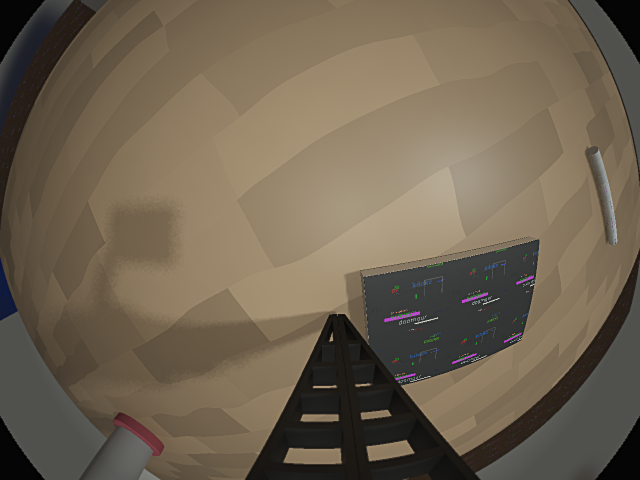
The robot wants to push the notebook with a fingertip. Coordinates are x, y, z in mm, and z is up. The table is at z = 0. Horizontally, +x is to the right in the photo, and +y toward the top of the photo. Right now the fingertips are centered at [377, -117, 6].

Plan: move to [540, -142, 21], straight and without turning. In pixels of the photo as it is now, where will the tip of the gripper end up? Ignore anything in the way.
[534, 331]

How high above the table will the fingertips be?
21 mm

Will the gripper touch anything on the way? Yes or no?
Yes

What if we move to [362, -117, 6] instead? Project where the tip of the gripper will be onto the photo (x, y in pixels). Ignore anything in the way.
[310, 320]

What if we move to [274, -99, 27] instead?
[153, 298]

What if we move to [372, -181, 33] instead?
[327, 423]
